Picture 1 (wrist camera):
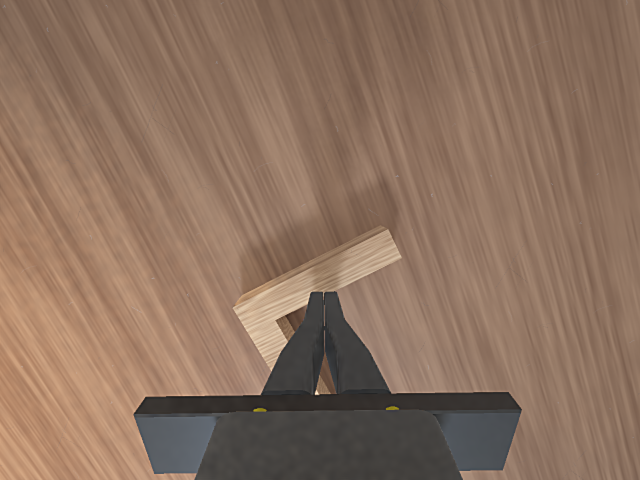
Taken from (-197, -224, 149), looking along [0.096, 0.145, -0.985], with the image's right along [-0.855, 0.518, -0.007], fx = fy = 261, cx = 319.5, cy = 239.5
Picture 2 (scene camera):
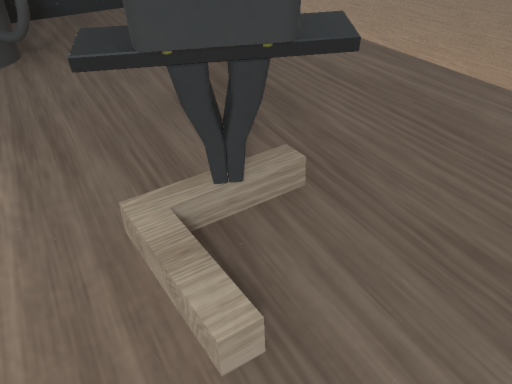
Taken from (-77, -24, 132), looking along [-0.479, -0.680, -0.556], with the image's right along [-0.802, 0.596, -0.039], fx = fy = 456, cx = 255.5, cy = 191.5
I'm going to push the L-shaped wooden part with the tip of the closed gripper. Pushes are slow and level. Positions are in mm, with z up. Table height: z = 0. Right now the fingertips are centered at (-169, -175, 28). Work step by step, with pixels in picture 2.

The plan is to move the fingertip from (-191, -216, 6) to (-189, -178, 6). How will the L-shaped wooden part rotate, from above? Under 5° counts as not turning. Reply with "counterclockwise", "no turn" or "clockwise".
Center of mass: (209, 226)
Path: (223, 160) to (260, 190)
Looking along the push, its line passes 36 mm left of the center of mass.
Pushing on the left turns it clockwise.
Answer: clockwise
